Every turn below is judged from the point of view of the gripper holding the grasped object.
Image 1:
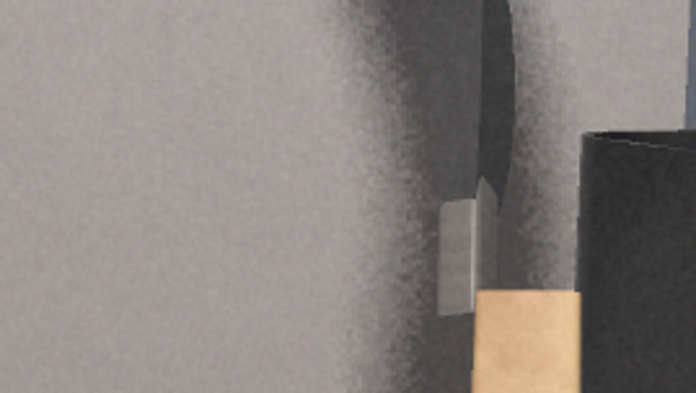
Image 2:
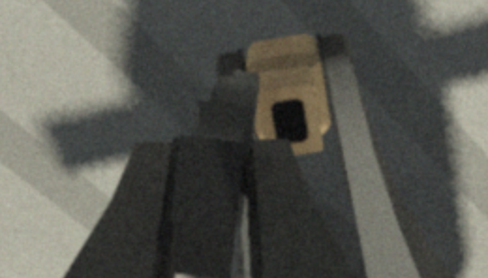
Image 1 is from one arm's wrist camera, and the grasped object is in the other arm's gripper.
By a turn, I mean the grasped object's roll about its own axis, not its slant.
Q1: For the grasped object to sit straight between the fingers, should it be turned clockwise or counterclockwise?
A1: Counterclockwise
